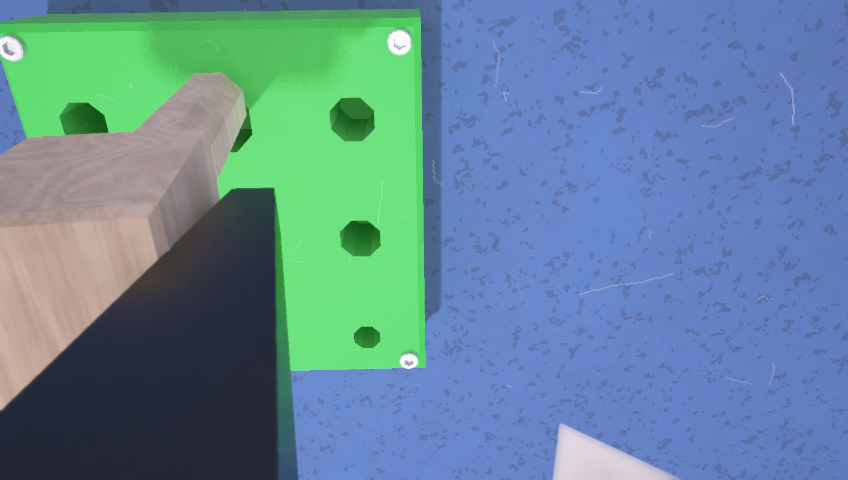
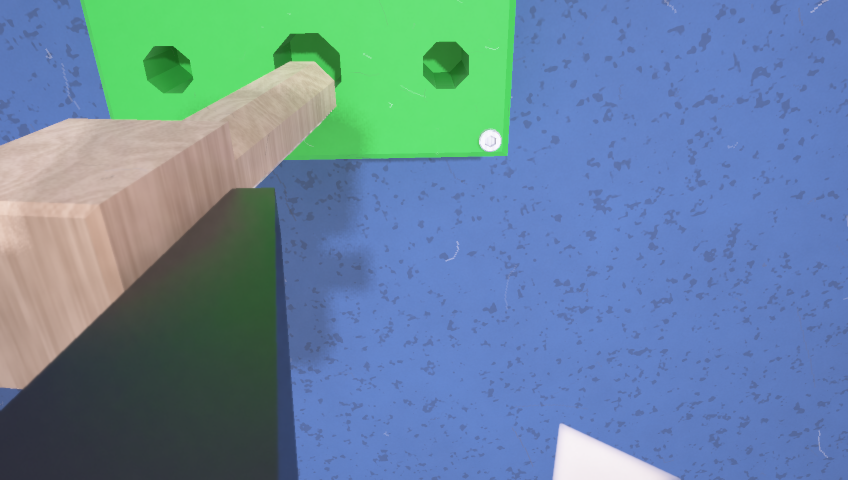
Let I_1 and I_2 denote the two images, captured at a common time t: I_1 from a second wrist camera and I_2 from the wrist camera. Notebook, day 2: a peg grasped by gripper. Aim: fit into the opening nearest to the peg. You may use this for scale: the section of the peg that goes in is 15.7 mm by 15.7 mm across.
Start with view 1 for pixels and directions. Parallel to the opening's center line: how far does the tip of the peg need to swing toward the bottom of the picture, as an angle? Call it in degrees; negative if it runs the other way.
0
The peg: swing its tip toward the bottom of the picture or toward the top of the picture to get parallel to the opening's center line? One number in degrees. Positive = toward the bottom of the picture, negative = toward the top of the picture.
0
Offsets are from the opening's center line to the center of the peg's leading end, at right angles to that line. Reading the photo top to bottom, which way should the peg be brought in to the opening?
Toward the bottom
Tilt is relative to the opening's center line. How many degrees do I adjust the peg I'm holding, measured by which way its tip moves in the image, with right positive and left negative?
8°
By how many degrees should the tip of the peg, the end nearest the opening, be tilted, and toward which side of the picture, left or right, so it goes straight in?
8° to the right
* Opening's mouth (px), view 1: (218, 122)
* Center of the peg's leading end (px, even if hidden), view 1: (214, 103)
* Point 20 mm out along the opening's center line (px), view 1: (194, 144)
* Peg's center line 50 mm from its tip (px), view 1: (170, 164)
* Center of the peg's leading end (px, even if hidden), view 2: (306, 92)
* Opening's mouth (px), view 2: (307, 67)
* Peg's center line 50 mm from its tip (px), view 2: (224, 153)
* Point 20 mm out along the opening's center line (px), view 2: (293, 83)
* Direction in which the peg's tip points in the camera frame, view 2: [0.12, -0.45, 0.89]
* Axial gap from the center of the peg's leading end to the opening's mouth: 3 mm
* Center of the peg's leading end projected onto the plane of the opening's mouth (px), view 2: (308, 90)
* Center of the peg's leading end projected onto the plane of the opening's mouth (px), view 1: (216, 101)
